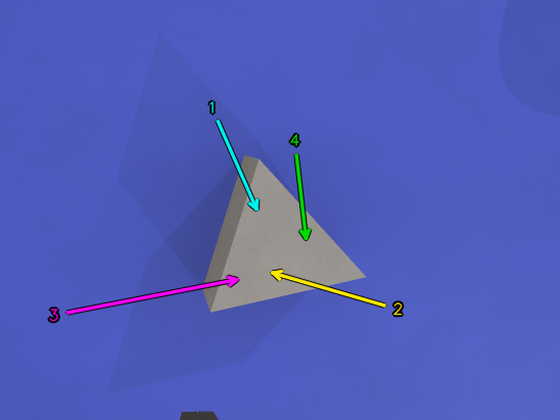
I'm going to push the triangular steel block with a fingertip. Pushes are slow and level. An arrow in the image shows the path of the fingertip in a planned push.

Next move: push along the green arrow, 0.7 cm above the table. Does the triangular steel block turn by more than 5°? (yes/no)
yes
